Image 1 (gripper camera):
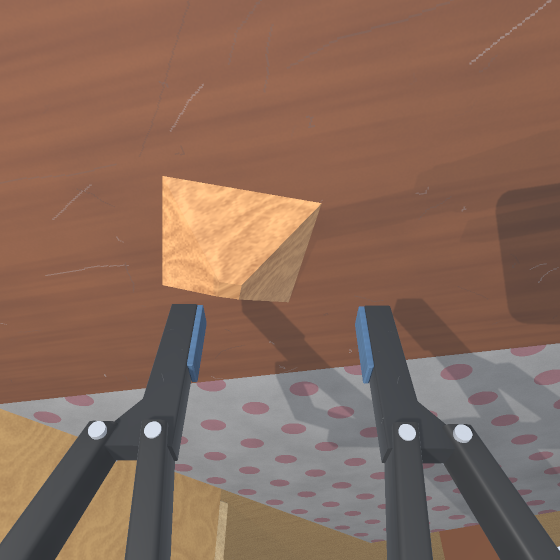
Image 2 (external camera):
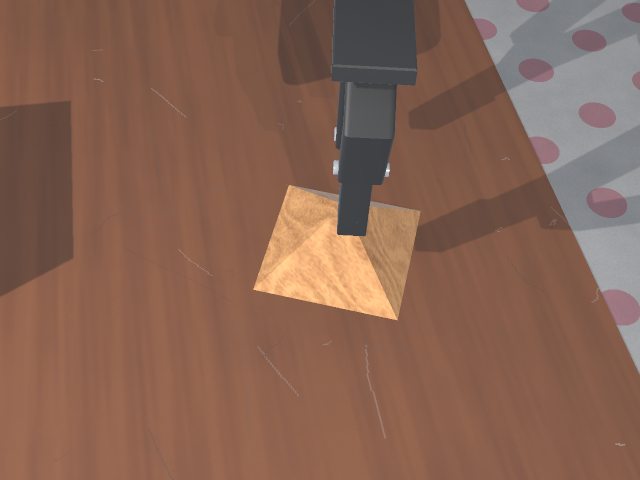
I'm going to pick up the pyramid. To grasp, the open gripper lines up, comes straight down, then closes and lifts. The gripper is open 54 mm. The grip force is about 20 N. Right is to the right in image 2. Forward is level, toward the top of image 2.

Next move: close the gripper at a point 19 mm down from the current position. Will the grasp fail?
Yes
